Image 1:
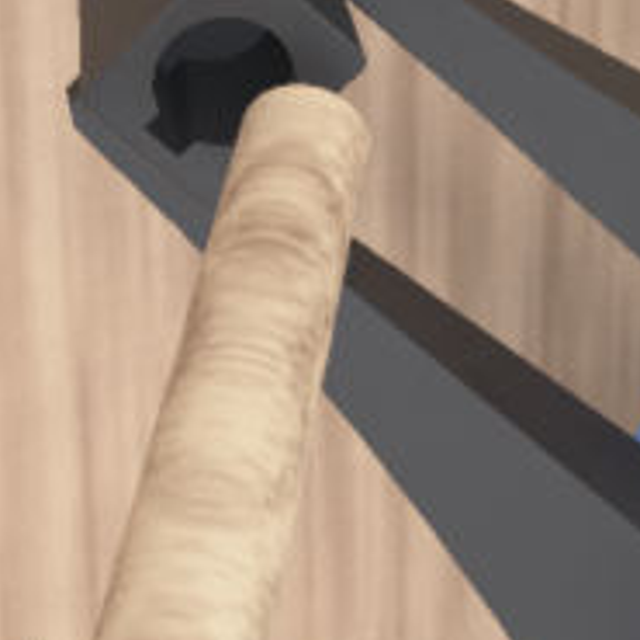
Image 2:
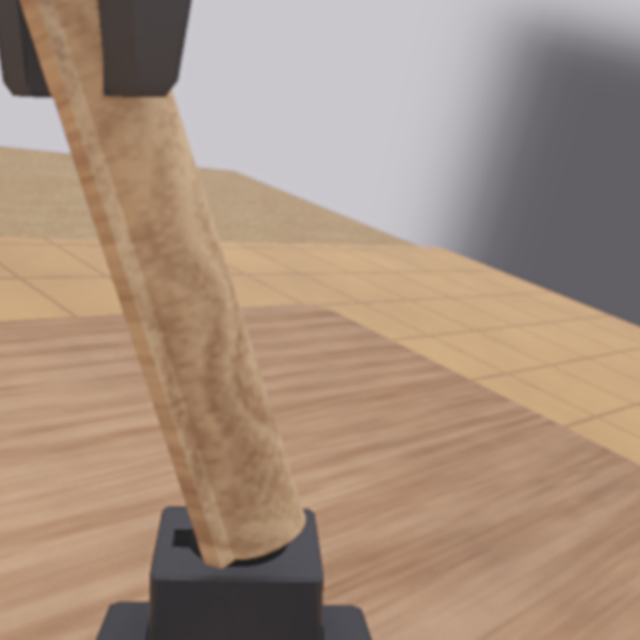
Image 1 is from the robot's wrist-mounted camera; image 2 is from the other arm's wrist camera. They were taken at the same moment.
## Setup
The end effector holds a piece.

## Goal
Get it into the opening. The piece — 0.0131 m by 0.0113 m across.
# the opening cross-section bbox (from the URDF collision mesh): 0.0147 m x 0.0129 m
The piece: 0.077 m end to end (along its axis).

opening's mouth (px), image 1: (224, 82)
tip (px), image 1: (305, 137)
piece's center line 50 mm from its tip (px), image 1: (191, 607)
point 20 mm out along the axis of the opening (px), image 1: (244, 194)
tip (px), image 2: (259, 531)
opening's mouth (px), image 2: (237, 538)
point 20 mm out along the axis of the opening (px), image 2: (241, 389)
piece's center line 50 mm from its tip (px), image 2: (129, 122)
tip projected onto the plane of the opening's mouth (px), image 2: (258, 570)
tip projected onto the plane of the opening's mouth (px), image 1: (298, 110)
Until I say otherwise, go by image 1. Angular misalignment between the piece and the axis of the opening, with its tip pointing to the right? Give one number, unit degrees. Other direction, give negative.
17
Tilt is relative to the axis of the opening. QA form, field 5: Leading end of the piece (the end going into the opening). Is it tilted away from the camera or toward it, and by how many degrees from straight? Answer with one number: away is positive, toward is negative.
-8°
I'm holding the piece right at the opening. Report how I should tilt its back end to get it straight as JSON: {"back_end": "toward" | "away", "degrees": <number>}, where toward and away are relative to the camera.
{"back_end": "toward", "degrees": 8}
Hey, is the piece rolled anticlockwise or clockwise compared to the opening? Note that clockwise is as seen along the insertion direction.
anticlockwise
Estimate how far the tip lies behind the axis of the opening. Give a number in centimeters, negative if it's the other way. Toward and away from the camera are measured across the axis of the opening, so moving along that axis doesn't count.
0.4
